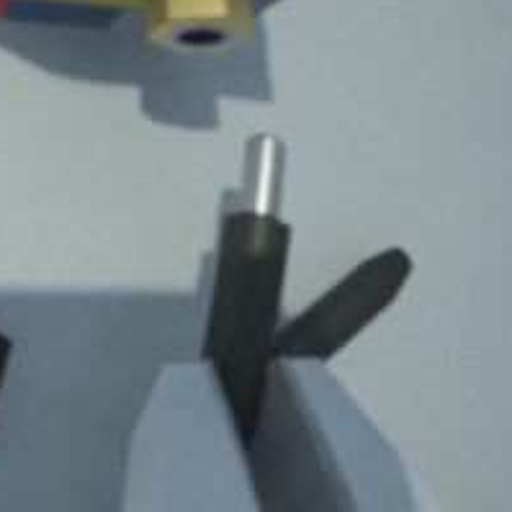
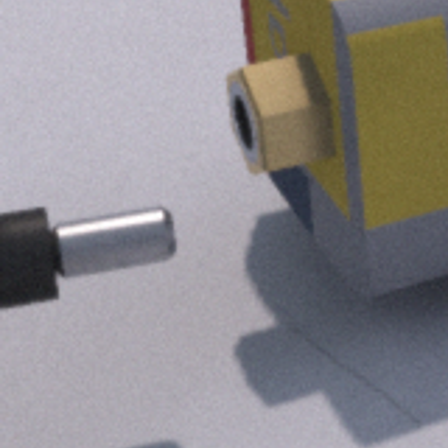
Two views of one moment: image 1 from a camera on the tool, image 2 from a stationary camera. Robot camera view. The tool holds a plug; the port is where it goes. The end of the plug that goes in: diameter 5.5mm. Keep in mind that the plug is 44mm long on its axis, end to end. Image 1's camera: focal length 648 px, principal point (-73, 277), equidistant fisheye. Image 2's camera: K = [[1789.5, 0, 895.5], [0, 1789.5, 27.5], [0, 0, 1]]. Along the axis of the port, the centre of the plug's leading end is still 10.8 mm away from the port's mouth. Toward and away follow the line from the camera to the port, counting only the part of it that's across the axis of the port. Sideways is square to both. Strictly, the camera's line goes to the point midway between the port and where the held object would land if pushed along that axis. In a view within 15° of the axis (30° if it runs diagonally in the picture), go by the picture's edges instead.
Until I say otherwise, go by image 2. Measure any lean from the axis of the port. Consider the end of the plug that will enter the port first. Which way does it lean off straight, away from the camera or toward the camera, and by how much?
Toward the camera, 9°
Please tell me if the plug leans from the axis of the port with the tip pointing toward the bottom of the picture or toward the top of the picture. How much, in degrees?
Down, 5 degrees
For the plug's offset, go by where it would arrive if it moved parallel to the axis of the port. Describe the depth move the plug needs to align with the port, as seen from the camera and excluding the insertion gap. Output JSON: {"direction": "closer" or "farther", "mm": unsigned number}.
{"direction": "farther", "mm": 7.8}
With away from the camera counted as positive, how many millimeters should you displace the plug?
7.8 mm
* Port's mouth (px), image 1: (200, 37)
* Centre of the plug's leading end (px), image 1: (266, 138)
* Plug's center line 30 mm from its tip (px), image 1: (232, 372)
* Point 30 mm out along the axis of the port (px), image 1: (209, 290)
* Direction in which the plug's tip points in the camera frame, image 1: [0.18, -0.98, 0.01]
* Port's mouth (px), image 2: (243, 122)
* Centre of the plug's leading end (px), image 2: (173, 231)
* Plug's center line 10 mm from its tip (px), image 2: (63, 250)
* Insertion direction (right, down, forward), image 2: [0.81, -0.21, 0.54]
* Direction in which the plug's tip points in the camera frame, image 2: [0.90, -0.14, 0.41]
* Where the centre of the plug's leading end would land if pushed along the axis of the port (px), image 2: (282, 203)
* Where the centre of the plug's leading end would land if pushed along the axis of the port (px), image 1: (260, 59)
